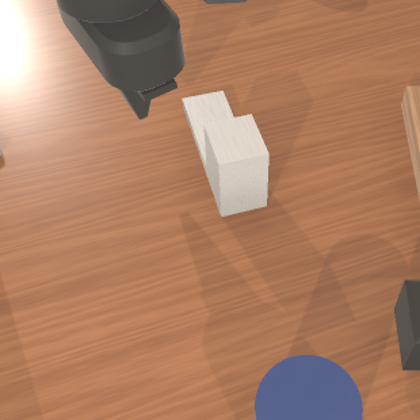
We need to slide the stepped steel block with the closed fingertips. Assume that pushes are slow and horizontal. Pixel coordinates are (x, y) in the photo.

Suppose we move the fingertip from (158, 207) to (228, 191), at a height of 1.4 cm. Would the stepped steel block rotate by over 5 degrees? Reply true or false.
true
